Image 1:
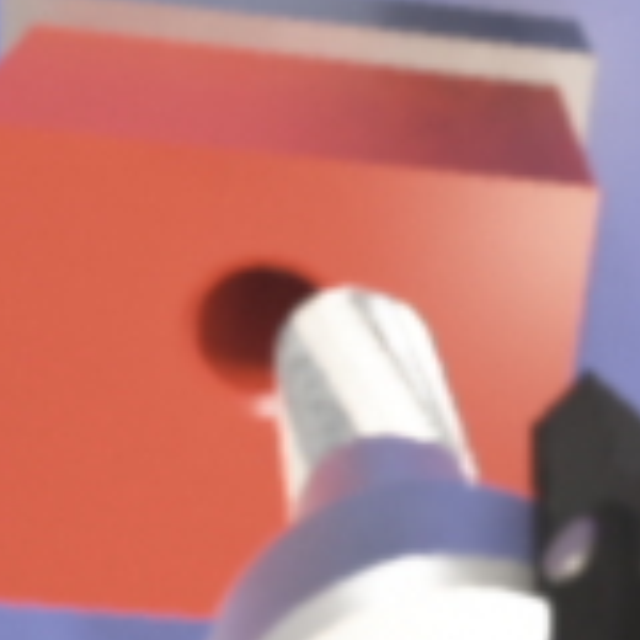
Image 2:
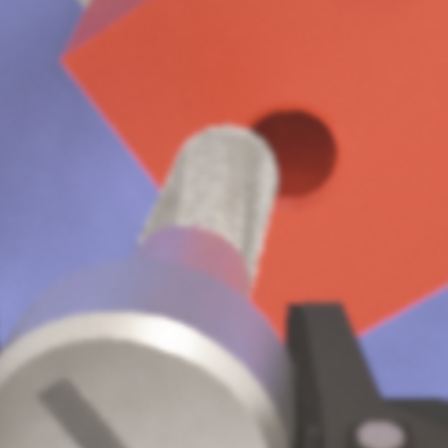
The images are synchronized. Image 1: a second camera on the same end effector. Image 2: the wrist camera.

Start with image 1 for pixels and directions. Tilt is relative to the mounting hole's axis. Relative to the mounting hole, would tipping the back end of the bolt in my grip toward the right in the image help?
No

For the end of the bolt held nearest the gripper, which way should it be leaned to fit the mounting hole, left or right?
left

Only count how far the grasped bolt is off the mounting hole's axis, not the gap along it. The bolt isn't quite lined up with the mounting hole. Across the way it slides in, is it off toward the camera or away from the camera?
toward

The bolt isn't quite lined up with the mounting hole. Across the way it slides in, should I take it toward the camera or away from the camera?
away

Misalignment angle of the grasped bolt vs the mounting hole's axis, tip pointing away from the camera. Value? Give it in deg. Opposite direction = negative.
3
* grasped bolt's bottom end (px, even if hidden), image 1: [351, 358]
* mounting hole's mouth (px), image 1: [265, 337]
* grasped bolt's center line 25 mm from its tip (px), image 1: [367, 430]
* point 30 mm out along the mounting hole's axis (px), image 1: [249, 424]
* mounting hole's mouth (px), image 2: [290, 158]
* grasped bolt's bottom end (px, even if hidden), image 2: [226, 173]
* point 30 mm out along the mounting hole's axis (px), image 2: [294, 217]
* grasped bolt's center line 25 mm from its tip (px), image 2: [209, 222]
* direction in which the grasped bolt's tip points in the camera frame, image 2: [0.14, -0.37, 0.92]
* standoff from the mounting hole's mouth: 22.7 mm
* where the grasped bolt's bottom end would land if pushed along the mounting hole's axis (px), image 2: [228, 131]
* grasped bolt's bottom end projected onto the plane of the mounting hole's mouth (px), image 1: [354, 298]

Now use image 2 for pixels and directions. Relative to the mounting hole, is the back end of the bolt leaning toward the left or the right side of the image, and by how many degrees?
Toward the left side, 6 degrees

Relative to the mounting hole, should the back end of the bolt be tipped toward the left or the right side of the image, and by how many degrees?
Toward the right side, 6 degrees
